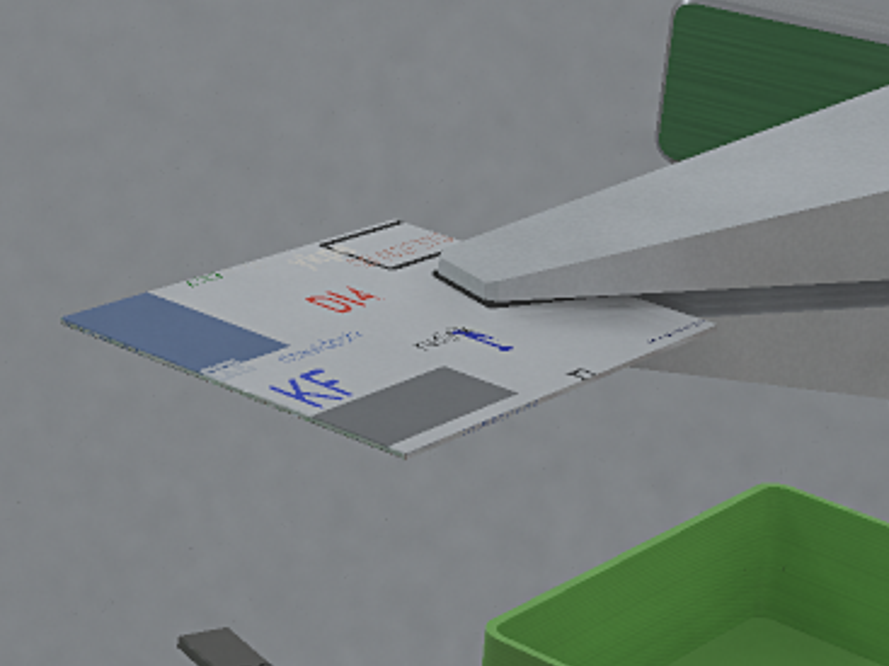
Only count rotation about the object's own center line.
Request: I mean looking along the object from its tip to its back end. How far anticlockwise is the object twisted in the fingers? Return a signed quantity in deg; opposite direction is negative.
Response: -2
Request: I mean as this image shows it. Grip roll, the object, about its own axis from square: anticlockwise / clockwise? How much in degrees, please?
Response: clockwise, 2 deg
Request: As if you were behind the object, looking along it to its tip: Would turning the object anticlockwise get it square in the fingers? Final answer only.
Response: no
